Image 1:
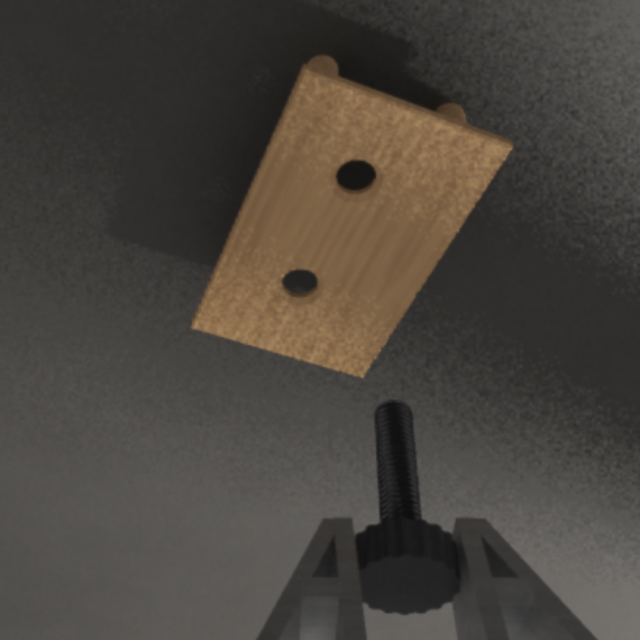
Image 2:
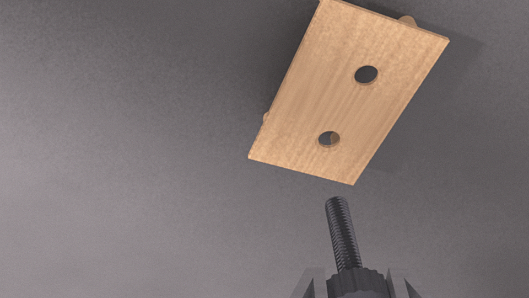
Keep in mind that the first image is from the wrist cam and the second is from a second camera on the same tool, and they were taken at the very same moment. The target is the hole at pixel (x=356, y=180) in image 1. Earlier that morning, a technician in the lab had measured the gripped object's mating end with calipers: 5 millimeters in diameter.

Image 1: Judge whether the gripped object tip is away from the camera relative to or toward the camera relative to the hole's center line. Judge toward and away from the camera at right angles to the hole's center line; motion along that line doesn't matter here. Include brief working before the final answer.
Image 1: leading end at (392, 411), hole at (356, 180)
Image 2: leading end at (335, 203), hole at (329, 141)
Let g be the gap along the axis, d the offset away from image 1's camera, and s the offset to the right in image 1
s ≈ 1.4 mm
In image 1 it looks 30.3 mm out along the axis: 0.54 g + 0.84 d - 0.01 s = 30.3
In image 2 it looks 13.2 mm out along the axis: 0.66 g - 0.75 d - 0.03 s = 13.2
Solving: g = 35.3 mm, d = 13.4 mm
Answer: away
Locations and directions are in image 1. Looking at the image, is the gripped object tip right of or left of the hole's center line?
right
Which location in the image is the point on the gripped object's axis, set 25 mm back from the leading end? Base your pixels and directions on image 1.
(405, 580)
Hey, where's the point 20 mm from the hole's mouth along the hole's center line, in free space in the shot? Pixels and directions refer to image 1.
(364, 261)
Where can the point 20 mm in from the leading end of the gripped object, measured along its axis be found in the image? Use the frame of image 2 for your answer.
(353, 282)
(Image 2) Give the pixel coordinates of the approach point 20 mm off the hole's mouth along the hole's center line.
(338, 194)
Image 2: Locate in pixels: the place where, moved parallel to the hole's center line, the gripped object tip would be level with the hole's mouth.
(319, 104)
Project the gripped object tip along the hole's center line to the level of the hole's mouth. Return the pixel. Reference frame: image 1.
(373, 249)
